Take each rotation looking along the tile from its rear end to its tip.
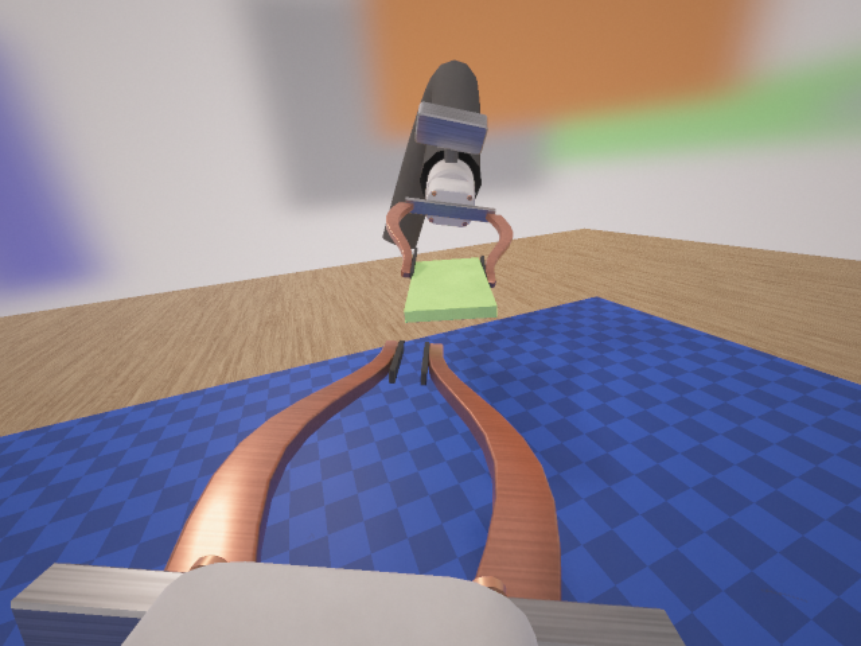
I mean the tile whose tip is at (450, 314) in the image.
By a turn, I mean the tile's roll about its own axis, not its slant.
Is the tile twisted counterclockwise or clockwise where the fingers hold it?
clockwise
